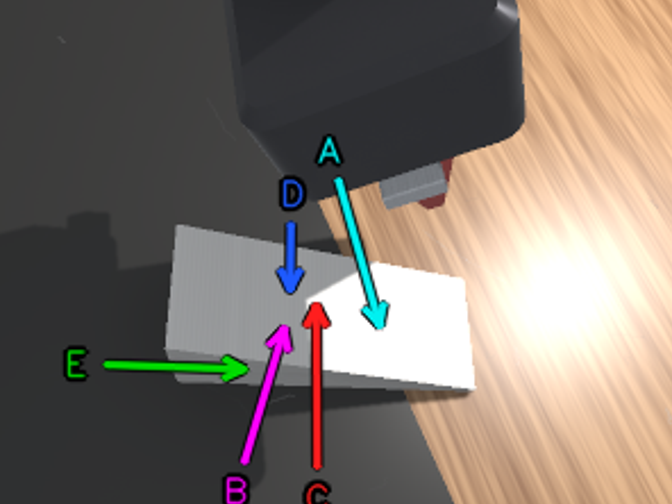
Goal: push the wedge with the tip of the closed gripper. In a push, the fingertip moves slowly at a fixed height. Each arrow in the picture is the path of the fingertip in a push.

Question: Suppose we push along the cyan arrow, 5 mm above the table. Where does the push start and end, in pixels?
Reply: From (338, 180) to (379, 324)

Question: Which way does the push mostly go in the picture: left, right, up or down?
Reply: down

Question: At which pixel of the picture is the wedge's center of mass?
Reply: (285, 316)

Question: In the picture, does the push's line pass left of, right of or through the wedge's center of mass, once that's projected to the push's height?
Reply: Right of it

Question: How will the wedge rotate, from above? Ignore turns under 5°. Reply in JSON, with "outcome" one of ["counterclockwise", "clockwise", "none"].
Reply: {"outcome": "clockwise"}
